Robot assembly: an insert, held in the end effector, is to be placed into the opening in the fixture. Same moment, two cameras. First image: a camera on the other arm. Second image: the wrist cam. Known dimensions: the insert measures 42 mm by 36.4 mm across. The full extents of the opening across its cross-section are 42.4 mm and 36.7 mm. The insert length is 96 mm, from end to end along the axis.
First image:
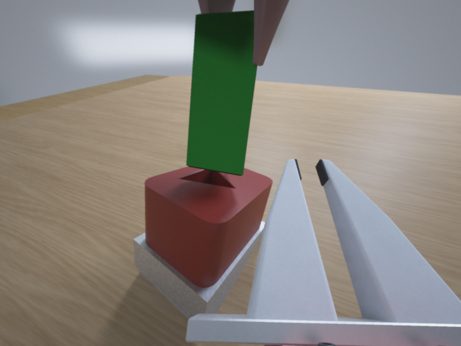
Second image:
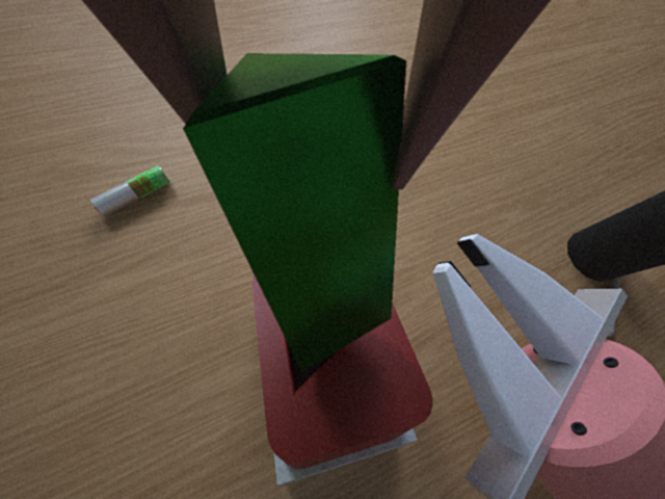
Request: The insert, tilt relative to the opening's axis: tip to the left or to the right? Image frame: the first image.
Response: Right
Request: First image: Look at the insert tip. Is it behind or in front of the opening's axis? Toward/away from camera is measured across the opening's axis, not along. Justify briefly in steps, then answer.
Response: The first image: tip at [219, 168], opening at [209, 176]
The second image: tip at [334, 323], opening at [313, 335]
Let g be the gap along the axis, d the offset away from the first image's camera, and s the offset to the right in the first image
s ≈ 7.0 mm
In the first image it looks 6.7 mm out along the axis: 0.91 g + 0.42 d - 0.01 s = 6.7
In the second image it looks 8.9 mm across the axis (right is positive): -0.73 d + 0.69 s = 8.9
Solving: g = 10.0 mm, d = -5.6 mm
=> In front
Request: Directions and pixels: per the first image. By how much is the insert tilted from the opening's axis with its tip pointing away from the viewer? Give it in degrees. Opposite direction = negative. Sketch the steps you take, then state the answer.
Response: If it were straight, the insert would be seen about 68° from end-on
It's seen about 79° from end-on
Its tail end leans 79 - 68 = 11° away from the viewer, so its tip points toward the viewer
=> -11
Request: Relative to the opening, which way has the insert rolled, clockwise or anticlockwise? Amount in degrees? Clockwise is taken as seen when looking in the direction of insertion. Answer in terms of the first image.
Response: Clockwise, 15°
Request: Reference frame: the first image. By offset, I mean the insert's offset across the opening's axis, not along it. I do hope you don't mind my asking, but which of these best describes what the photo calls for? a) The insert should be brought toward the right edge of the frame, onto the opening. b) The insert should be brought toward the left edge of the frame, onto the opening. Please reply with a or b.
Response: b
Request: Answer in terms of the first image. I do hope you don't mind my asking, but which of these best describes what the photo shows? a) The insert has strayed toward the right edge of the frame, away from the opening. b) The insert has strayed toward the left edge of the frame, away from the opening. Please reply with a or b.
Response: a
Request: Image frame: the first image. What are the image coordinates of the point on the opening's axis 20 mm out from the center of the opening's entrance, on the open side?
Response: [212, 152]
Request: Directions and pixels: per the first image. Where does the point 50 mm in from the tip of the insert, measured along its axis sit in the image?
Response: [226, 98]
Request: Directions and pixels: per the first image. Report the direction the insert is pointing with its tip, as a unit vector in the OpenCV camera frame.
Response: [-0.11, 0.97, 0.20]
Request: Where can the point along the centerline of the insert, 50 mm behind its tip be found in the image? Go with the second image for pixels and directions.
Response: [316, 239]
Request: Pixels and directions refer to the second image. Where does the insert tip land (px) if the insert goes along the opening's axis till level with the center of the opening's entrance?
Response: [333, 332]
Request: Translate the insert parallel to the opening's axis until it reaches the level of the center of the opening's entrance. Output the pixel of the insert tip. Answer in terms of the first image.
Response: [217, 180]
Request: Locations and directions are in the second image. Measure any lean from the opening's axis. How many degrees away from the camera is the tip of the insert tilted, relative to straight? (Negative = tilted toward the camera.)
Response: -4°
